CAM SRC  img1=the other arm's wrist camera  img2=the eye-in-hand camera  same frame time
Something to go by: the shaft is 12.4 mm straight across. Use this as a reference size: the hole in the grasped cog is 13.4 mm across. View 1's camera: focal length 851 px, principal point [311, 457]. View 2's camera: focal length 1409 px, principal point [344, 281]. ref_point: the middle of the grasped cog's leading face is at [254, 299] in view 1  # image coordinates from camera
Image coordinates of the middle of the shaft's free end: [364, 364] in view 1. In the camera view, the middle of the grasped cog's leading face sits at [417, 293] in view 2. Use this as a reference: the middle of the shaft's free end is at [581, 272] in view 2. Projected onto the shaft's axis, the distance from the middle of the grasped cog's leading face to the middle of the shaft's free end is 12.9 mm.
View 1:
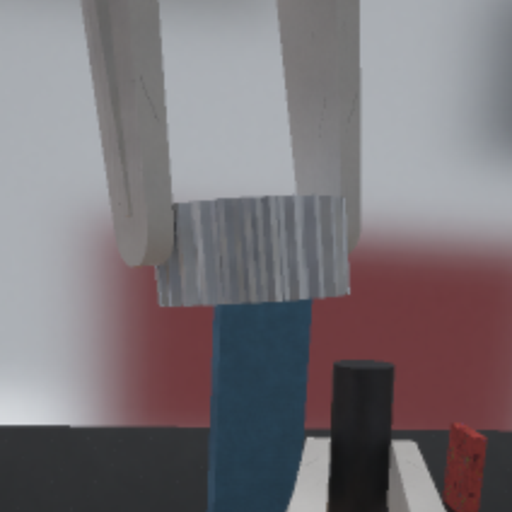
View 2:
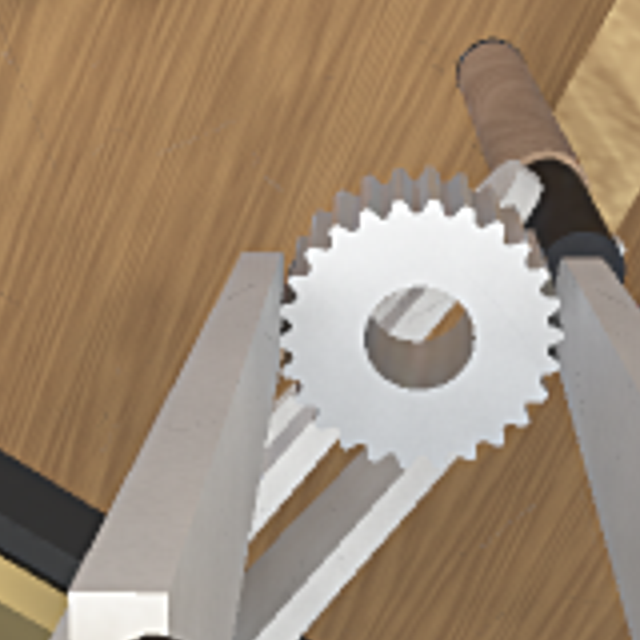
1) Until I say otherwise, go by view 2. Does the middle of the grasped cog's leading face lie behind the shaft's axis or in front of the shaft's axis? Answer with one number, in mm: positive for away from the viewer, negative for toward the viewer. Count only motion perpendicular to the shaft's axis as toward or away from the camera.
-10.1
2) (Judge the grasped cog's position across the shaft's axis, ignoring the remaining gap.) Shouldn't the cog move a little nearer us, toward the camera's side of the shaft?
No
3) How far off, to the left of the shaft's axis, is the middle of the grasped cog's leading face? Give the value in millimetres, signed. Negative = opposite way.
22.1
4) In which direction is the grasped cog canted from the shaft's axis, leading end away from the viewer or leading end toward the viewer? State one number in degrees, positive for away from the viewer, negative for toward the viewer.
5
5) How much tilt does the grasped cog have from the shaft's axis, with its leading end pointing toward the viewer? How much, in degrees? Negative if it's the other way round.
-5
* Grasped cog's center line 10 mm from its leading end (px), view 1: [250, 242]
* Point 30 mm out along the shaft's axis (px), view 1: [371, 207]
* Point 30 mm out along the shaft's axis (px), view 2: [625, 368]
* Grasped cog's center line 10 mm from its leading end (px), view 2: [418, 320]
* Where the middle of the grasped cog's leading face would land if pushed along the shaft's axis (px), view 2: [411, 257]
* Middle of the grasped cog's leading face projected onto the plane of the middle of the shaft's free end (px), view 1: [254, 370]
